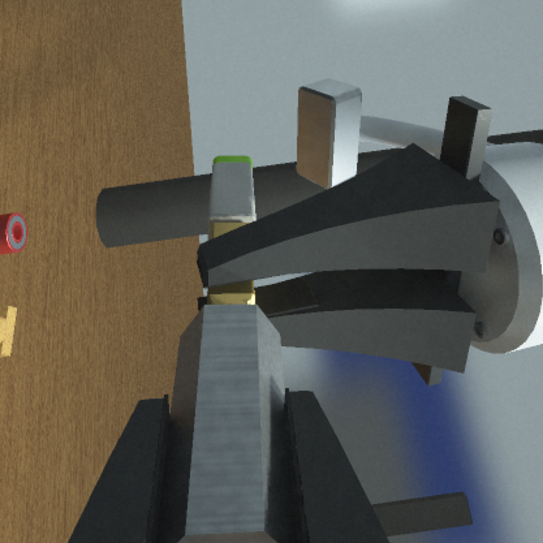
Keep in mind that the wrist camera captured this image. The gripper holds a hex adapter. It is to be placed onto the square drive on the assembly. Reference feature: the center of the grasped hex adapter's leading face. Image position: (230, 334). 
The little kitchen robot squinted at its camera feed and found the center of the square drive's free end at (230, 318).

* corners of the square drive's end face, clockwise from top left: (210, 302), (250, 301), (249, 333), (211, 334)
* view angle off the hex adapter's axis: 50.9°
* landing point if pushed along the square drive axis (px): (230, 318)
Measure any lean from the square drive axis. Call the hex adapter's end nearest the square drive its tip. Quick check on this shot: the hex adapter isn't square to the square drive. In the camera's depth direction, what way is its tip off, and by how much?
Toward the camera, 7.6°
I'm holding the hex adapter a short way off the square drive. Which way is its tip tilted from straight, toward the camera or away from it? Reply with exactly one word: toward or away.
toward
